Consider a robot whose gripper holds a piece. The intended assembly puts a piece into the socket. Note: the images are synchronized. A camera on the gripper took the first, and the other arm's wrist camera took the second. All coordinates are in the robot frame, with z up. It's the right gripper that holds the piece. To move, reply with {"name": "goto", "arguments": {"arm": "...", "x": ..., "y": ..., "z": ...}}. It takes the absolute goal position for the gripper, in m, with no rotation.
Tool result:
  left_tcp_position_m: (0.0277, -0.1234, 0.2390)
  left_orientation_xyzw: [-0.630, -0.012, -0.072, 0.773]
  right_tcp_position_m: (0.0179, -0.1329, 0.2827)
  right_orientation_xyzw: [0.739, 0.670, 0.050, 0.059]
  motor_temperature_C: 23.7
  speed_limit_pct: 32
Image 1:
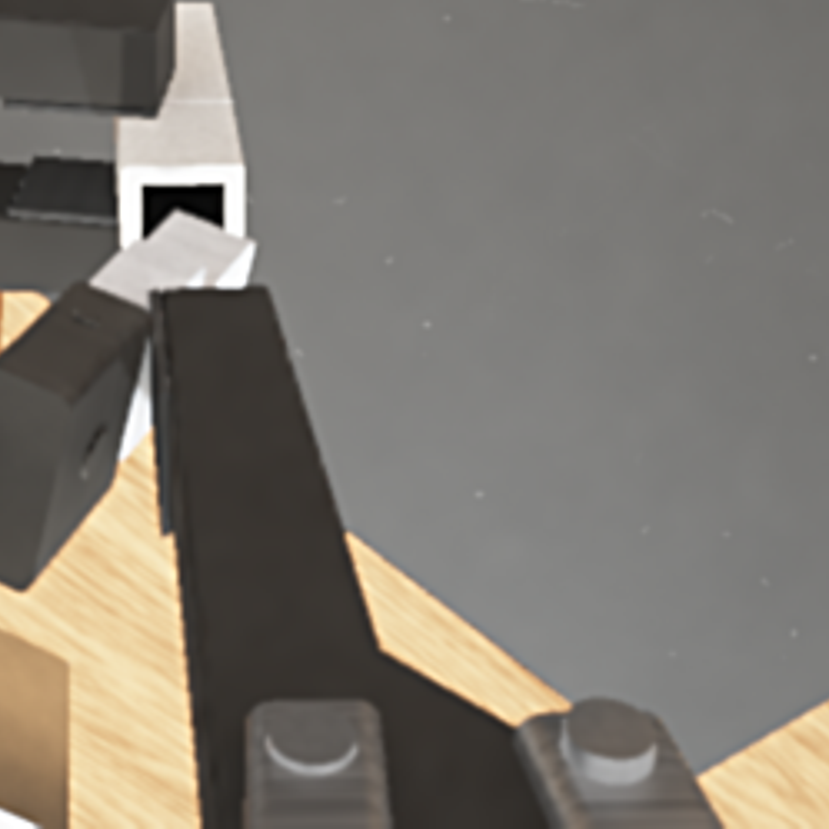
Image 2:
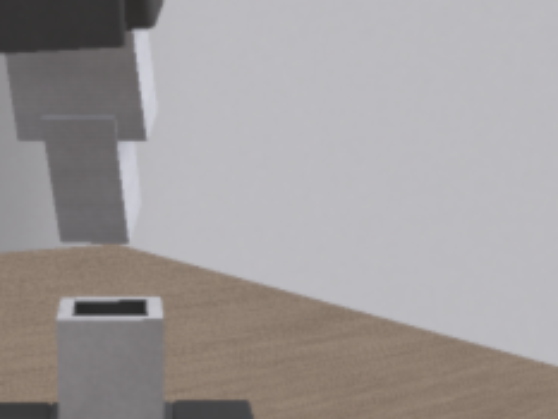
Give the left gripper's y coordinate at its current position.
-0.1234 m
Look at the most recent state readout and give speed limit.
32%
